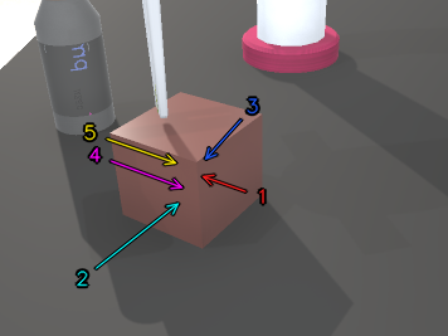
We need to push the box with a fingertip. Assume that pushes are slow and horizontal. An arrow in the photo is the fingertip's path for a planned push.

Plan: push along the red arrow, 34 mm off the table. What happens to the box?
It slides, and turns clockwise by about 10° (seen from above).
